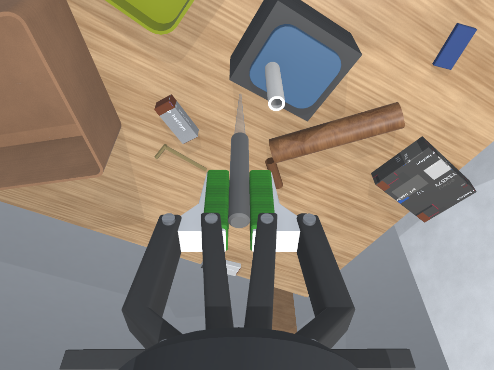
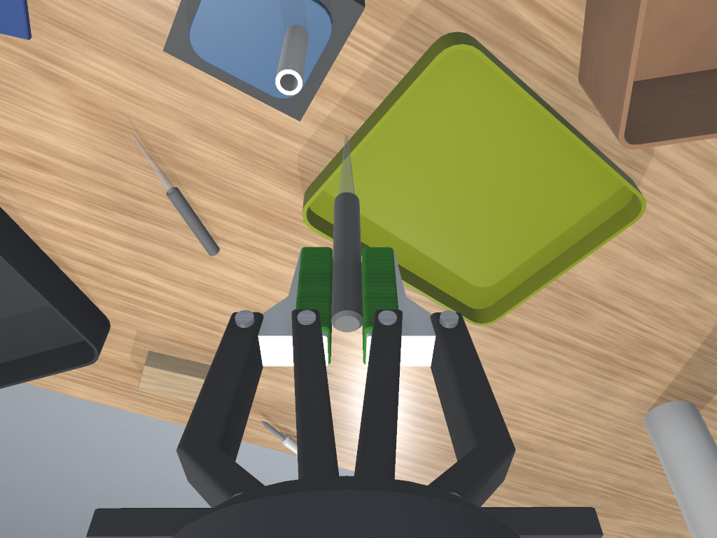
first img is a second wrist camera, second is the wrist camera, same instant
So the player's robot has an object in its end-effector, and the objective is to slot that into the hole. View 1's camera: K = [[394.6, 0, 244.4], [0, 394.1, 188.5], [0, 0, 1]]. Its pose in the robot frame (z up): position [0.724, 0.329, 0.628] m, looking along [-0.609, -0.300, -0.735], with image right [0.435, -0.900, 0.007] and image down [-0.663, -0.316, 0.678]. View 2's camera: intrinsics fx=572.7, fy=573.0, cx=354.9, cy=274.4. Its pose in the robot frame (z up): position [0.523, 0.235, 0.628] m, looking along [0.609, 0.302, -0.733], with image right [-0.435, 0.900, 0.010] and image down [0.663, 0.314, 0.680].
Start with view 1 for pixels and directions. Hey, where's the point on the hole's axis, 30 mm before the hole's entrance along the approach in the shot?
(280, 131)
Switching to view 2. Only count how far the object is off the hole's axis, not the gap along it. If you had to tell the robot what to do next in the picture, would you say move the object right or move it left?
I'd say move it left.
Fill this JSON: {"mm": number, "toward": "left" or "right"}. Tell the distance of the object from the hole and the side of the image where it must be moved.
{"mm": 23.8, "toward": "left"}
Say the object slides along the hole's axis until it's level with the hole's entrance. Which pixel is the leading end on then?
(346, 117)
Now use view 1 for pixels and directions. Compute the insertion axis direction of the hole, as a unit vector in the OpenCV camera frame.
[-0.01, -0.68, 0.73]
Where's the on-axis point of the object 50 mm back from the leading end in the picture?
(239, 148)
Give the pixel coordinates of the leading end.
(240, 94)
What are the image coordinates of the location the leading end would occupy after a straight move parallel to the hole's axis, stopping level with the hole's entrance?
(240, 81)
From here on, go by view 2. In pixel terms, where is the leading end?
(346, 136)
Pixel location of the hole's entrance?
(288, 82)
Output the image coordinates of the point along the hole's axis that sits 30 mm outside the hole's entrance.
(282, 119)
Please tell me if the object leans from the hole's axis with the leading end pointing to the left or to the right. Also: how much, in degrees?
left, 0.2°
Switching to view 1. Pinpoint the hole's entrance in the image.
(276, 103)
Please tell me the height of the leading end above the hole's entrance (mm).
15.3 mm
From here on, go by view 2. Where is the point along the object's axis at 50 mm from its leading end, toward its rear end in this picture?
(346, 215)
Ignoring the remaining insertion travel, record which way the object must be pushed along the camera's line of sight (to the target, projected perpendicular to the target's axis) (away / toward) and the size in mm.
Toward, 12.1 mm
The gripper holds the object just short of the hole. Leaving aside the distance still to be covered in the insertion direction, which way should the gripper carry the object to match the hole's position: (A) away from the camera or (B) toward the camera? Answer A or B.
B
